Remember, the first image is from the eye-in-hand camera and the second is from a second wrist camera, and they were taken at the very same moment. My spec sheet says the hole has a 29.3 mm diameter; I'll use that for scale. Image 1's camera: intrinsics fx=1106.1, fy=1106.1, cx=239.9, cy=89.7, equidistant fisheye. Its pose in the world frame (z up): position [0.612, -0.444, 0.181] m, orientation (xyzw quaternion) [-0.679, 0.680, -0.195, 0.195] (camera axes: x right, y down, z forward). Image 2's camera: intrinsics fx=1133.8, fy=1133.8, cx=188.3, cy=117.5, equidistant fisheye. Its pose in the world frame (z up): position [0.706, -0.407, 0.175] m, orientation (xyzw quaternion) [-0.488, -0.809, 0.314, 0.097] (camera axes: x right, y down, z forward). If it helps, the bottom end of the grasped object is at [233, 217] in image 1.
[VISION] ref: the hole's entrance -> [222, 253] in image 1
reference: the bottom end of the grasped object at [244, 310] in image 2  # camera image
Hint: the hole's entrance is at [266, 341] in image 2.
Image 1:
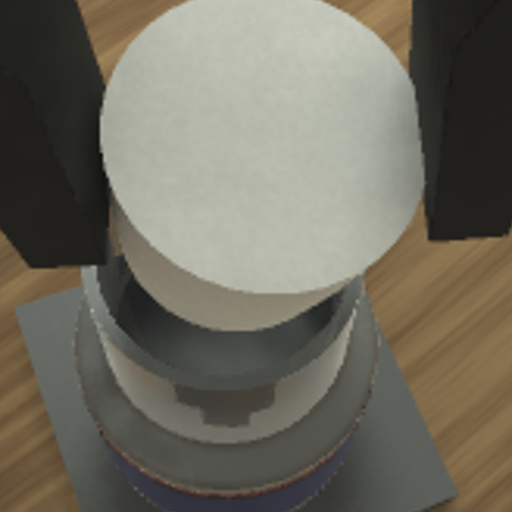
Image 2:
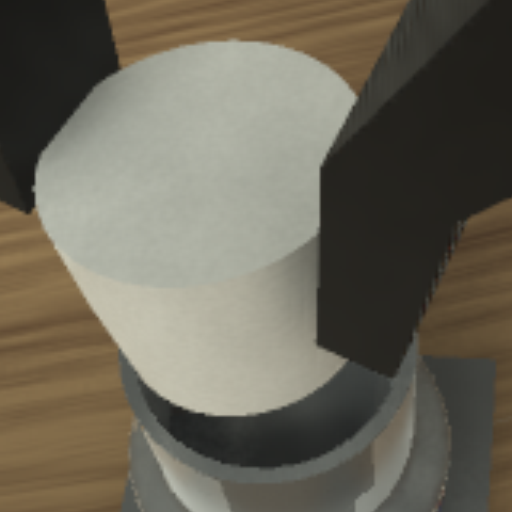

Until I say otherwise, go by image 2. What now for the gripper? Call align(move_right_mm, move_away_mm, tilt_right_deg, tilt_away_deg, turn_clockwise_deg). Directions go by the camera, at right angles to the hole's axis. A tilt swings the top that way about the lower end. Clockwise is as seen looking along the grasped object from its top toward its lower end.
align(1.6, -0.2, 2, -10, 0)
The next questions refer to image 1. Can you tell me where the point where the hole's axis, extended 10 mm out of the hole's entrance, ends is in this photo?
[221, 216]
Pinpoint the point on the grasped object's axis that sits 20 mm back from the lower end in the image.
[262, 146]
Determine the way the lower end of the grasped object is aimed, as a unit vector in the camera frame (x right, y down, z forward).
[-0.14, 0.43, 0.89]
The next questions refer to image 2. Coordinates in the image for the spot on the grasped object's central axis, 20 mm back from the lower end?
[205, 178]
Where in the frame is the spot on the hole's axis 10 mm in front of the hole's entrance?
[257, 298]
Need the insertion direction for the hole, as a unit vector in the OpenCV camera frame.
[0.15, 0.60, 0.78]
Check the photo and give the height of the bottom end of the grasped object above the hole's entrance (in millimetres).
8 mm
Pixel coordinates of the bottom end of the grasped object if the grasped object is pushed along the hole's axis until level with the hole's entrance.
[252, 343]
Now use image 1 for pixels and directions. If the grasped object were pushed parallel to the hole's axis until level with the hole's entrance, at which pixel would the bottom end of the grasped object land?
[234, 246]
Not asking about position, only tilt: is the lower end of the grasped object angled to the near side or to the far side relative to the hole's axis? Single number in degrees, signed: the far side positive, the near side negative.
6
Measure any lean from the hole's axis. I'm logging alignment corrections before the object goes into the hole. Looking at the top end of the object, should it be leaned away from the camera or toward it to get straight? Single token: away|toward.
away
